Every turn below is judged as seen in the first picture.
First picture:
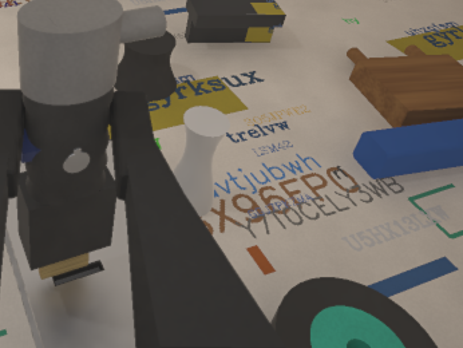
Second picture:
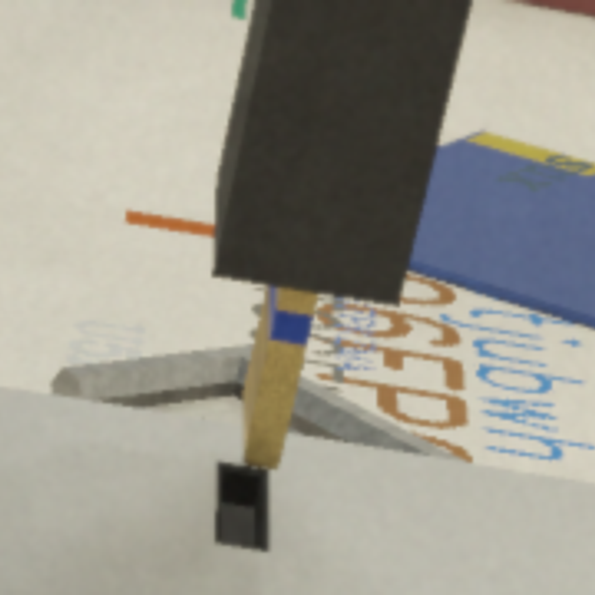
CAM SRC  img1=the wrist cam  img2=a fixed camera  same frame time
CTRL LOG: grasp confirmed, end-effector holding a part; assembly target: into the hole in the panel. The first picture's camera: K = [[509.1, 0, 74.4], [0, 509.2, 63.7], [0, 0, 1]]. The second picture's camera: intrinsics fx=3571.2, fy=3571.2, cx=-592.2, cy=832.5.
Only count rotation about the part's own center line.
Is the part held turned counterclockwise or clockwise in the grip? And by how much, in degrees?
20 degrees counterclockwise
